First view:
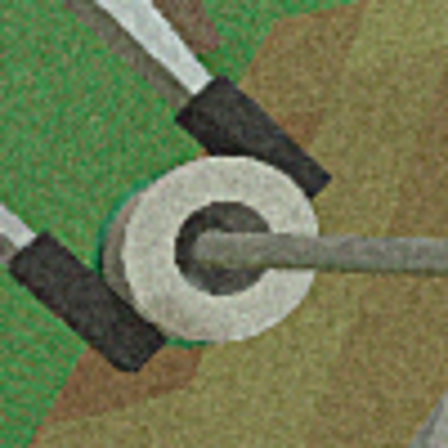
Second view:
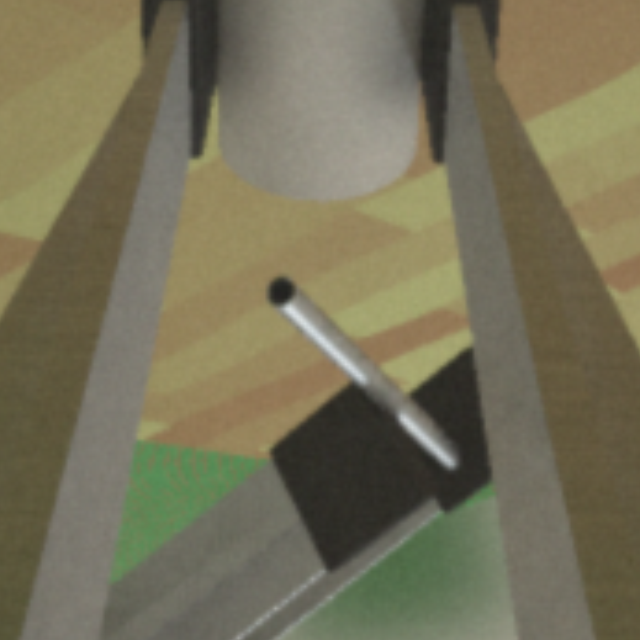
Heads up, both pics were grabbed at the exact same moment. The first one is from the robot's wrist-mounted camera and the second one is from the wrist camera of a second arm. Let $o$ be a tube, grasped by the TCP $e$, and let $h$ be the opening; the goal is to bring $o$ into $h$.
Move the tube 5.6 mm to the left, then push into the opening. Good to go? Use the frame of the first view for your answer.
No. That move goes the wrong way. Swing the tube's back end 34° to the left and 3° toward the top of the picture, pivoting on its leading end. Shift the tube 5.6 mm to the right. Then push it straight in.
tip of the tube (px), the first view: (207, 249)
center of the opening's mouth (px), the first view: (225, 247)
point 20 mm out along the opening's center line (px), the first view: (250, 241)
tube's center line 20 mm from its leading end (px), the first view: (327, 253)
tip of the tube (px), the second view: (280, 291)
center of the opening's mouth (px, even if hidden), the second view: (317, 137)
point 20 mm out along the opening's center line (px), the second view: (314, 257)
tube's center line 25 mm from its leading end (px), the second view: (337, 346)
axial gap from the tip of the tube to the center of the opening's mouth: 23.2 mm
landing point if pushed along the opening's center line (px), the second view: (281, 152)
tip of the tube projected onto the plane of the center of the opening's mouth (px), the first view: (182, 255)
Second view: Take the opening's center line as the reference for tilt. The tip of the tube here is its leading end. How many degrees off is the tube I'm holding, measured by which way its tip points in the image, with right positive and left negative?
-20°
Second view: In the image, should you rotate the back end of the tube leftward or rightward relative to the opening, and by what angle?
Leftward, 20°
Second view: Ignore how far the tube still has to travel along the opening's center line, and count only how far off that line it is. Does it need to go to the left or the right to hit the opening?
right
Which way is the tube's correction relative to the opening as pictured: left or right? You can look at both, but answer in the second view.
Right
